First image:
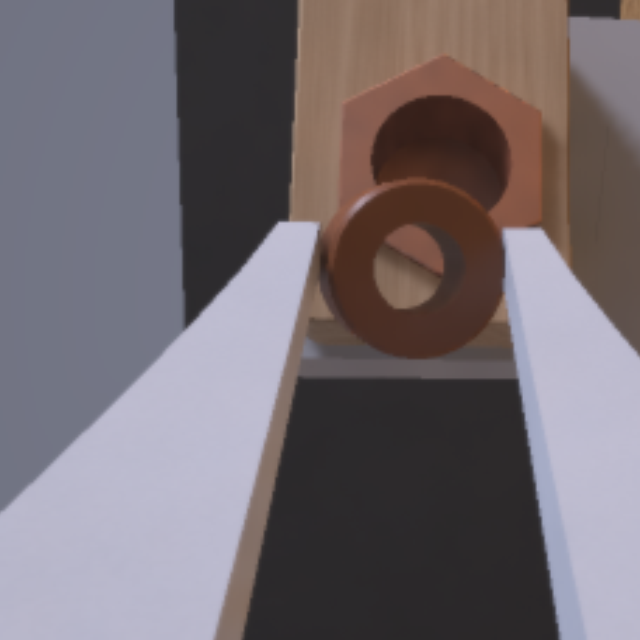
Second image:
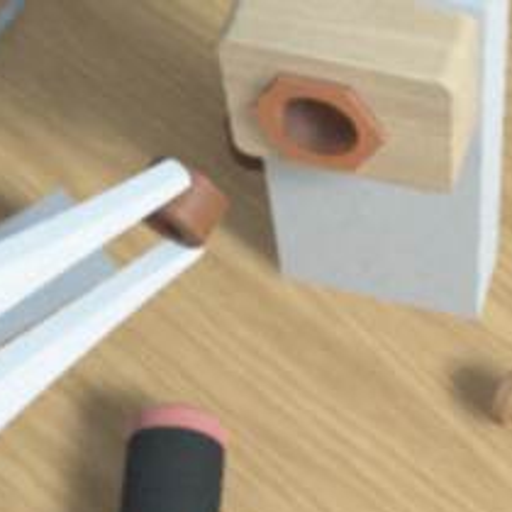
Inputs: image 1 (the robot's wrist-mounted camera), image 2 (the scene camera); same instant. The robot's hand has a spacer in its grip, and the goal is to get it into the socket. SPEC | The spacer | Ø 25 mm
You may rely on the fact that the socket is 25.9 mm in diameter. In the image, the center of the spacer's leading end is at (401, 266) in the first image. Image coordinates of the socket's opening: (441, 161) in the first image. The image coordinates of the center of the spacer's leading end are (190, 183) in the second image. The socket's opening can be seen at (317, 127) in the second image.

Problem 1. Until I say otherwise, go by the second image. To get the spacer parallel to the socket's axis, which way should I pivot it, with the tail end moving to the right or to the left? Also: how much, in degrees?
10° right
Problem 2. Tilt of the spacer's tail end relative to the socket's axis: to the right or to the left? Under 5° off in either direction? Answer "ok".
Left
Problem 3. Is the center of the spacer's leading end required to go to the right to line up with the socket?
Yes
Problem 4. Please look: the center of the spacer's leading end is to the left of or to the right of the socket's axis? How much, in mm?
28.5 mm left
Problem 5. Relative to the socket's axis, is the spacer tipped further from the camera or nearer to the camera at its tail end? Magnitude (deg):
15° further
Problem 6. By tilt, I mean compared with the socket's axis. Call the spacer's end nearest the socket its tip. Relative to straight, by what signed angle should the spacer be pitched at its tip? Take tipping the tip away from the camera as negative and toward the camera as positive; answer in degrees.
-15°
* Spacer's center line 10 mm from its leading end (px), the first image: (414, 268)
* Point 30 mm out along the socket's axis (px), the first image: (447, 101)
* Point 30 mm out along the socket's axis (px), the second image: (287, 207)
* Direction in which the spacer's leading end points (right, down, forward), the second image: [0.48, -0.86, 0.17]
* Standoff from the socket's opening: 33.6 mm
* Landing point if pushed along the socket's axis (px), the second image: (226, 94)
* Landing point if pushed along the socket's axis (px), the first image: (402, 308)
